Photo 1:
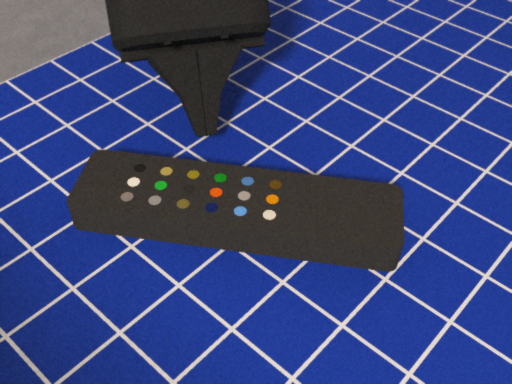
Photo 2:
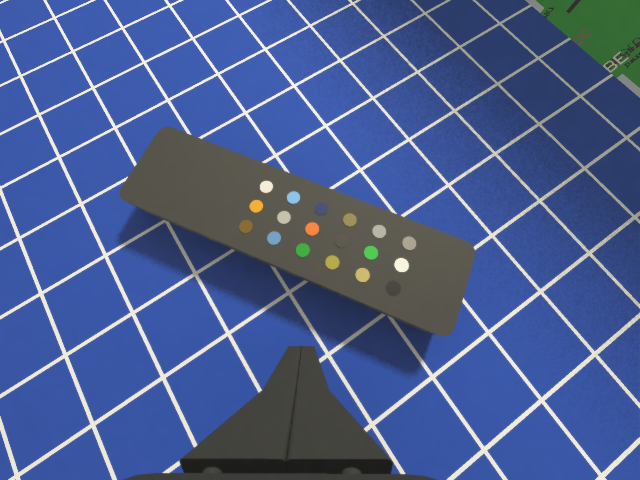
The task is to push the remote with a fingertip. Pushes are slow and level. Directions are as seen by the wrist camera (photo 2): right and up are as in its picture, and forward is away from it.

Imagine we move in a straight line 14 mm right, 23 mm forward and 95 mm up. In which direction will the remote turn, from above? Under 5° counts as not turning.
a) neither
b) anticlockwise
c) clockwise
b

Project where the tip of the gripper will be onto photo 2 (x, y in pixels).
(328, 169)

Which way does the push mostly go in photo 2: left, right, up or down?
up

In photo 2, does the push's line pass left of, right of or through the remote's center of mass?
Right of it
